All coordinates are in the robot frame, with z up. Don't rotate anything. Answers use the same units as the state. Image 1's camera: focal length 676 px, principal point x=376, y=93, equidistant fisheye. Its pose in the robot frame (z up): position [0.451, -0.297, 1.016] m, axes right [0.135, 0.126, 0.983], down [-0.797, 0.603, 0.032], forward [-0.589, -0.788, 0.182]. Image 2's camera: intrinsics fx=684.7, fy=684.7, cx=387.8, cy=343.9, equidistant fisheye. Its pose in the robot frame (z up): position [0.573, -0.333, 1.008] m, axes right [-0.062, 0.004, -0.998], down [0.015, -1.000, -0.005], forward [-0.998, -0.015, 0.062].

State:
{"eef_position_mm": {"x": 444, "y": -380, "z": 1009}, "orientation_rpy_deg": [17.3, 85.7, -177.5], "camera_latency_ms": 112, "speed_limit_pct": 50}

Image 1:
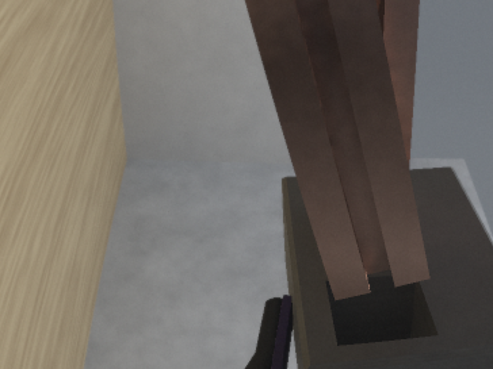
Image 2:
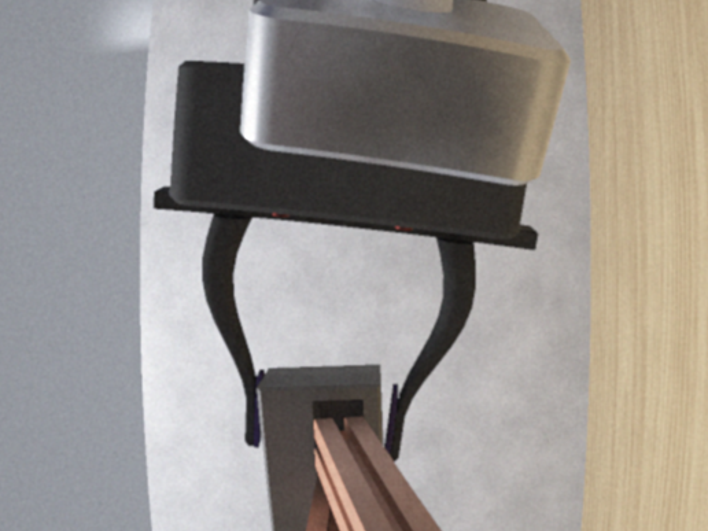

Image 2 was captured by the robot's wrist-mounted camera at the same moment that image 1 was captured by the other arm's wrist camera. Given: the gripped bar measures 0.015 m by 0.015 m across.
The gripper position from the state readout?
{"x": 444, "y": -380, "z": 1009}
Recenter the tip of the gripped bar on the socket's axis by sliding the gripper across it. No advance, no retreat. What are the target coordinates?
{"x": 445, "y": -378, "z": 1010}
